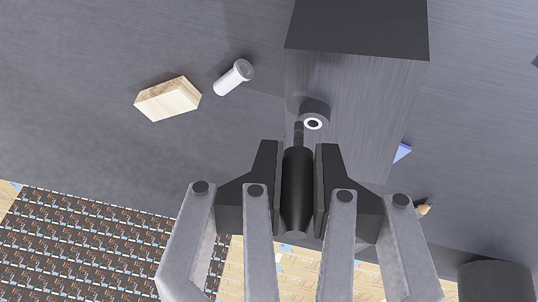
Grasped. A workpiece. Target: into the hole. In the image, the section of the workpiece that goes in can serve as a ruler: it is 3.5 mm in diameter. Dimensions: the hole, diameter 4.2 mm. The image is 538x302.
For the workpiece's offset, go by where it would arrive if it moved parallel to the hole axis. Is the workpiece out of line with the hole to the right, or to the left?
left
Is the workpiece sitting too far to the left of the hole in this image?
Yes
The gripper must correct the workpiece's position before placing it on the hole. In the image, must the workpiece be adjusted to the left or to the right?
To the right
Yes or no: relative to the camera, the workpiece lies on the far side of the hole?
No
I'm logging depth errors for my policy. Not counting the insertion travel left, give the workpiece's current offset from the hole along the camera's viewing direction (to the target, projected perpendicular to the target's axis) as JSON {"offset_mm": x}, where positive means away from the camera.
{"offset_mm": -2}
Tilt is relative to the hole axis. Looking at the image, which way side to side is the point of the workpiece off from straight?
Left
